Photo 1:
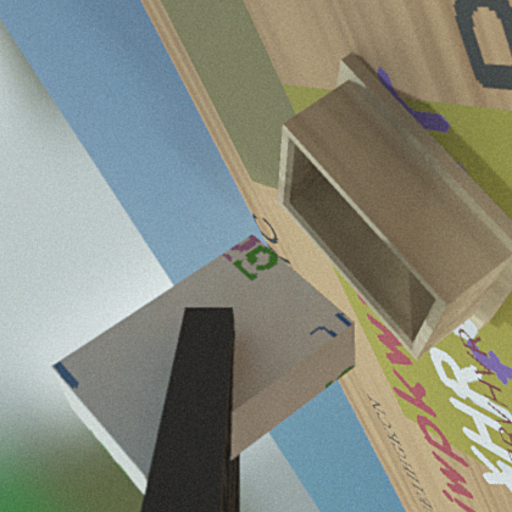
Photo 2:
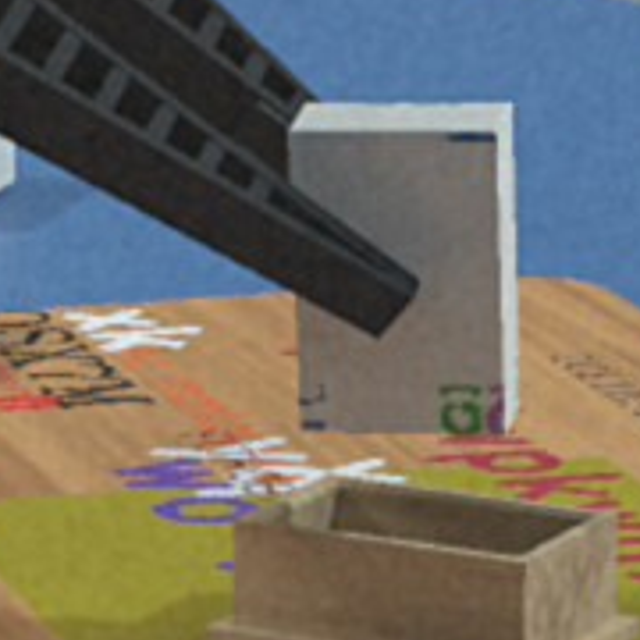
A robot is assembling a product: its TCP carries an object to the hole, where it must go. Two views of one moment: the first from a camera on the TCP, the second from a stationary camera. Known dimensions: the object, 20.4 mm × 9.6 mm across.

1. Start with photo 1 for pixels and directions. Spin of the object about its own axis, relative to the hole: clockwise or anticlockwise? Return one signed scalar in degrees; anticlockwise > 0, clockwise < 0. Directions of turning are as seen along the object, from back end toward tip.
+17.0
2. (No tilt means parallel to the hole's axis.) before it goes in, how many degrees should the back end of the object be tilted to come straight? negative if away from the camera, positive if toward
-5.6°
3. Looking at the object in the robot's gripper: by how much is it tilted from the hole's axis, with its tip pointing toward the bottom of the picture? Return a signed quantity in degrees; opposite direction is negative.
+1.1
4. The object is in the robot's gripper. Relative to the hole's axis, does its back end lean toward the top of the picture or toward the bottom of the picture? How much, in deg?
up, 1.1°
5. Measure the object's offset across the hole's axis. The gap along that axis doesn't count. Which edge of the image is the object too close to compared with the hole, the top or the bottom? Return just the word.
bottom
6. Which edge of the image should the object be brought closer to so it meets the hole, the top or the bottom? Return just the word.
top
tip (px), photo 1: [304, 299]
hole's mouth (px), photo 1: [352, 248]
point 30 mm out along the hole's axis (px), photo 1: [175, 377]
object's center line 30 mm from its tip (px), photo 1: [118, 430]
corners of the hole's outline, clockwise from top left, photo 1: [291, 142], [433, 299], [409, 345], [285, 205]
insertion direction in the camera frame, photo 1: [0.78, -0.58, 0.24]
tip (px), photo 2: [410, 418]
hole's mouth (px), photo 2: [424, 516]
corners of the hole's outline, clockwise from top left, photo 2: [259, 517], [338, 479], [591, 514], [516, 554]
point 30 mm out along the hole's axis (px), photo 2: [430, 228]
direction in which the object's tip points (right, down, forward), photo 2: [0.11, 0.93, 0.34]
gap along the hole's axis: 1.01 cm
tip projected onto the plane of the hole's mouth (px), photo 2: [408, 514]
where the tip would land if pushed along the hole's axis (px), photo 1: [361, 257]
